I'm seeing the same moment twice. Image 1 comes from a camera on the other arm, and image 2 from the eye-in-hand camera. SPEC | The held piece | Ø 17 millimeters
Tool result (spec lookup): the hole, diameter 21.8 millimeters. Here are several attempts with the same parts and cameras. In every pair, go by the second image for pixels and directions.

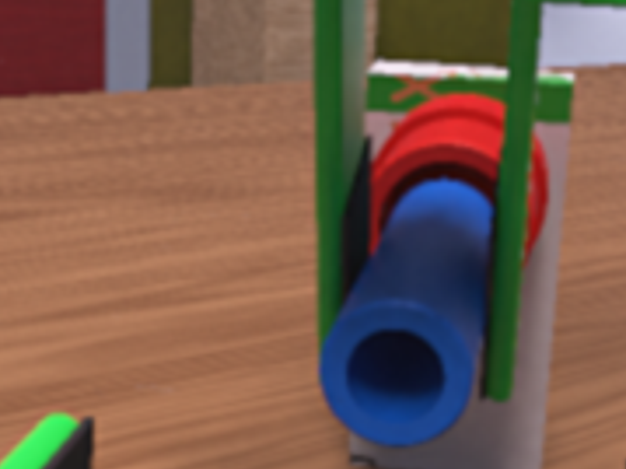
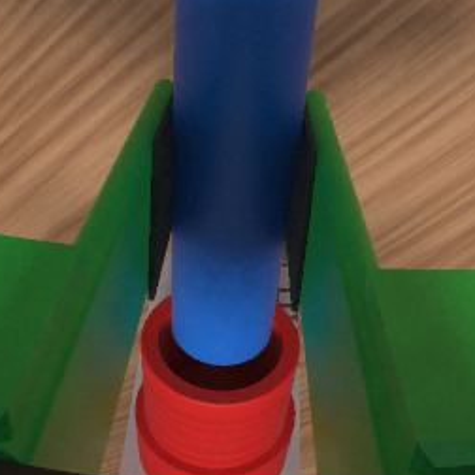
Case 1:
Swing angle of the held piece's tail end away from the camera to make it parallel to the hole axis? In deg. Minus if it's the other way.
0
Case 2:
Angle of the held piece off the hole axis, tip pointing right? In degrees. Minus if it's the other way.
0
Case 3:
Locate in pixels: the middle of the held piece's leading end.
(221,325)
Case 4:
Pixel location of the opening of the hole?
(220,339)

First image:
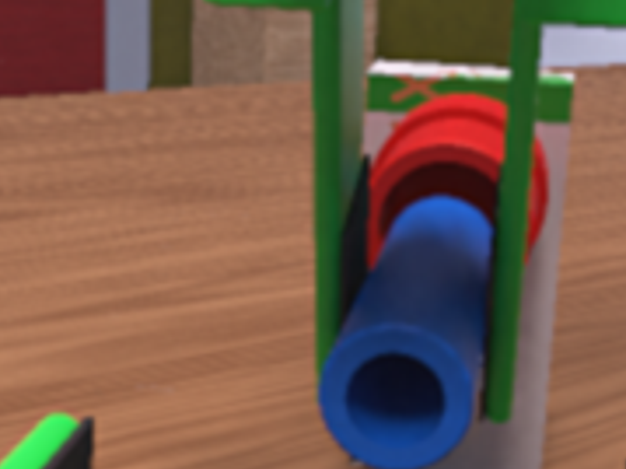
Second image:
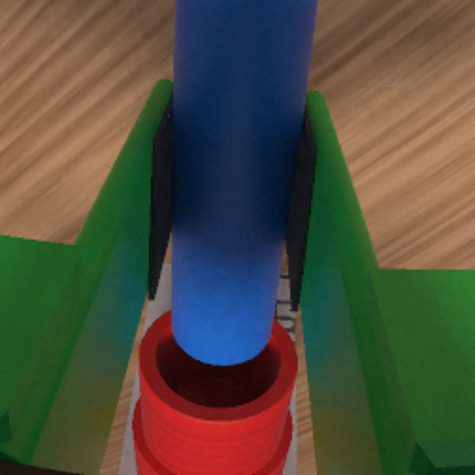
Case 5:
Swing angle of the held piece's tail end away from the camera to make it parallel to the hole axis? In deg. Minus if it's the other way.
0
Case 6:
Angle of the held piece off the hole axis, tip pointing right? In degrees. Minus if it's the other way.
0
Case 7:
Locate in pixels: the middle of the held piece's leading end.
(221,325)
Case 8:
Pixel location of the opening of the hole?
(218,356)

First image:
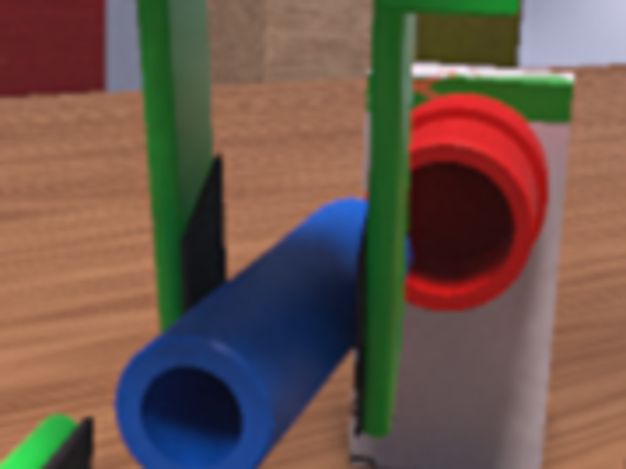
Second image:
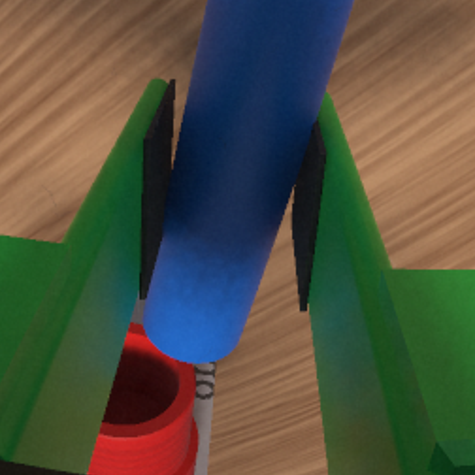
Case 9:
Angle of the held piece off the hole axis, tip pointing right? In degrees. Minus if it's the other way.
-6
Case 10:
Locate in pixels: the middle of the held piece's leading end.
(192,323)
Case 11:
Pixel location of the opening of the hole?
(122,376)
